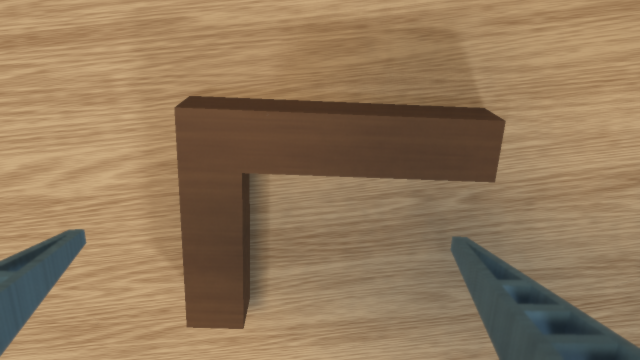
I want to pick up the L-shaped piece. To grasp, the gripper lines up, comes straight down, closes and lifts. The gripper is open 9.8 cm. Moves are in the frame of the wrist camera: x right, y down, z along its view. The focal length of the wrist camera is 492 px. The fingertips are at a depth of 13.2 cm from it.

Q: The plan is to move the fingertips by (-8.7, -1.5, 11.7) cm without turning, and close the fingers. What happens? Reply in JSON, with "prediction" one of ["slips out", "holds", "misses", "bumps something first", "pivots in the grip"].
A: {"prediction": "bumps something first"}
